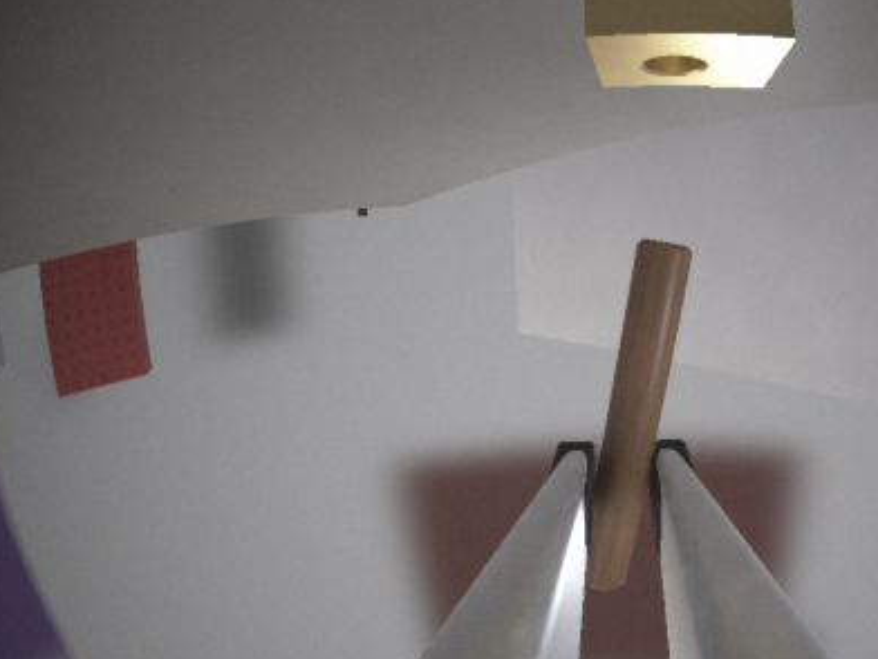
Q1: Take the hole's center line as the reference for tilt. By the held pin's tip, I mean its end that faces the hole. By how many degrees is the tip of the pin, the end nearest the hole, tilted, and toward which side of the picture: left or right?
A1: 11° to the right
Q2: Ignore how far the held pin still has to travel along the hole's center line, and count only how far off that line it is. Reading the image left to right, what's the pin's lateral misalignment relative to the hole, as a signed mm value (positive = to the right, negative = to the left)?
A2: -3.1 mm
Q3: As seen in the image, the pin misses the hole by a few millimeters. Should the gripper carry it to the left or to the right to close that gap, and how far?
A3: To the right, 3.1 mm
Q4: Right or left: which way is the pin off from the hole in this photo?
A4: It's off to the left.
